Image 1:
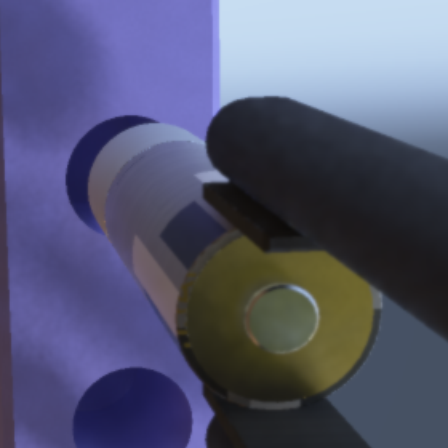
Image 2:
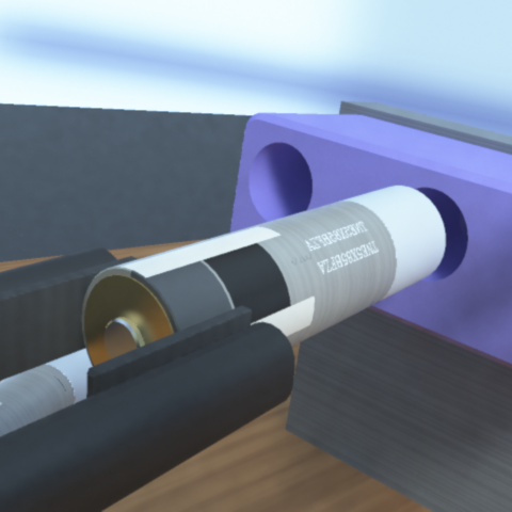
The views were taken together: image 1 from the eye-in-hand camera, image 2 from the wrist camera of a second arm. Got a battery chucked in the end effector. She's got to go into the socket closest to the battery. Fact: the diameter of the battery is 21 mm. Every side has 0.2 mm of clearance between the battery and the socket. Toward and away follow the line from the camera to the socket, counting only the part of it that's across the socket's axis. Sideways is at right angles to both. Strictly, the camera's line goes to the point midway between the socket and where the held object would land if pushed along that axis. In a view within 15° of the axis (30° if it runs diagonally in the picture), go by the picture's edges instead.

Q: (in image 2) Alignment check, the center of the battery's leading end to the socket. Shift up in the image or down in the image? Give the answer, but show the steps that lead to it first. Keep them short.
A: Tip at (403, 233), socket at (426, 234)
Gap along the axis ≈ 10.0 mm
Pushed straight in, it lands at (427, 228)
Its miss has a component of 5.8 px up in the image
Scale that way ≈ 4.43 px/mm
Offset = 5.8 / 4.43 = 1.3 mm
Answer: Down
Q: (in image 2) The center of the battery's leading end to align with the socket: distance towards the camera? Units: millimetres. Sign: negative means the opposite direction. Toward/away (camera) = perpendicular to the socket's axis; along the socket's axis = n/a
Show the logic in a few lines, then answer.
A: Image 2: tip at (403, 233), socket at (426, 234)
Image 1: tip at (152, 186), socket at (128, 177)
Let g be the gap along the axis, d the offset away from image 2's camera, and s the offset downward in image 2
s ≈ -1.3 mm
In image 2 it looks 4.6 mm out along the axis: 0.53 g + 0.85 d + 0.01 s = 4.6
In image 1 it looks 4.1 mm out along the axis: 0.29 g - 0.85 d - 0.44 s = 4.1
Solving: g = 9.9 mm, d = -0.8 mm
Answer: -0.8
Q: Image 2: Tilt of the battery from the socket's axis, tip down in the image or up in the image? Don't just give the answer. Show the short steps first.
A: Tip at (403, 233)
50 mm back along its center line: (235, 300)
If it were straight, that would be at (233, 271)
The difference has a component of 28.5 px down in the image
At about 6.35 px/mm, that's 28.5 / 6.35 = 4.5 mm
Its rear end leans asin(4.5 / 50) = 5° that way, so its tip points up in the image
Answer: Up
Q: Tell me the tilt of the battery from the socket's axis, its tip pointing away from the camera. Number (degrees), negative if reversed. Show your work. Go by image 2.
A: Tip at (403, 233)
50 mm back along its center line: (235, 300)
If it were straight, that would be at (233, 271)
The difference has a component of 5.0 px farther from the camera
At about 4.52 px/mm, that's 5.0 / 4.52 = 1.1 mm
Its rear end leans asin(1.1 / 50) = 1° that way, so its tip points closer to the camera
Answer: -1
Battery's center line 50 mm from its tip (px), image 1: (230, 266)
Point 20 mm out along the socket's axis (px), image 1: (161, 198)
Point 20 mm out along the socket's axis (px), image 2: (375, 246)
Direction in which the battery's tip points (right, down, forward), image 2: [0.51, -0.15, 0.85]
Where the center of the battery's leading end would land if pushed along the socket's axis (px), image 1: (136, 177)
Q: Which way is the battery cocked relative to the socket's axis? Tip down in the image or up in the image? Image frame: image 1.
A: Up
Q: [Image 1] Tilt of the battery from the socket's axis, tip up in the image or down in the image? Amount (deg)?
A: Up, 4 deg
